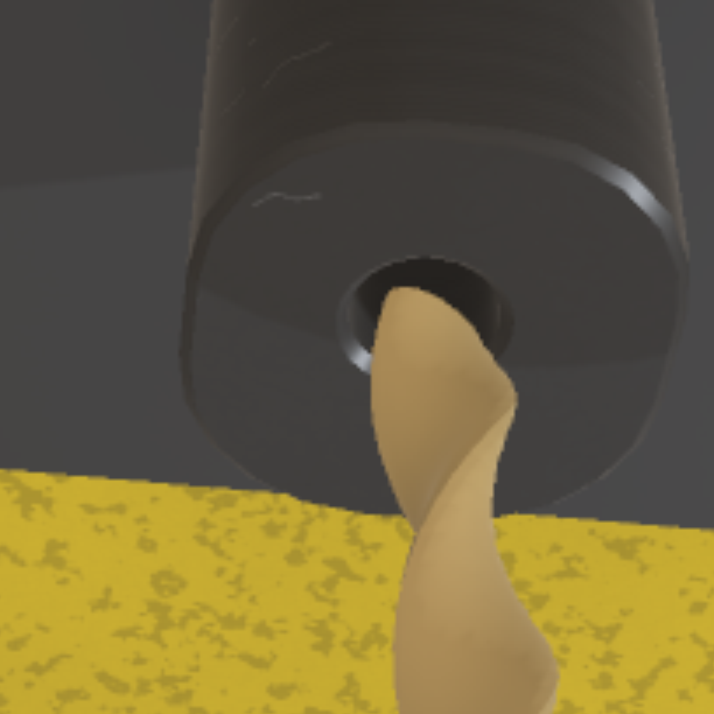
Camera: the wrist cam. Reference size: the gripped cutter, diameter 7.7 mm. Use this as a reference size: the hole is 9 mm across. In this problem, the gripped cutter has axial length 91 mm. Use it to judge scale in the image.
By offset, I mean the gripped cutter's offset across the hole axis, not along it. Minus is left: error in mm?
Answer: 0.6 mm
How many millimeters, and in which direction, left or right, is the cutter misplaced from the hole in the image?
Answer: 0.6 mm, right
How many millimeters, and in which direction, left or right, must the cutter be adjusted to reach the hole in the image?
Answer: 0.6 mm, left
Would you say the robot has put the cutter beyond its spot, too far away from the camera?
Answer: No
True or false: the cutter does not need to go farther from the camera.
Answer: False
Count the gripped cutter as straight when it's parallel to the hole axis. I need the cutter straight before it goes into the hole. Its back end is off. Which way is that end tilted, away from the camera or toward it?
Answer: Toward the camera.
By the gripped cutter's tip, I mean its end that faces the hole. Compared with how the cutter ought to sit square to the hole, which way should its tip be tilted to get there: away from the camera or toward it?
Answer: Toward it
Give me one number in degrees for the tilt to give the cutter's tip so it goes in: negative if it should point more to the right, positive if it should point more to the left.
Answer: -4°
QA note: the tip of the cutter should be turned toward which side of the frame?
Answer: Right
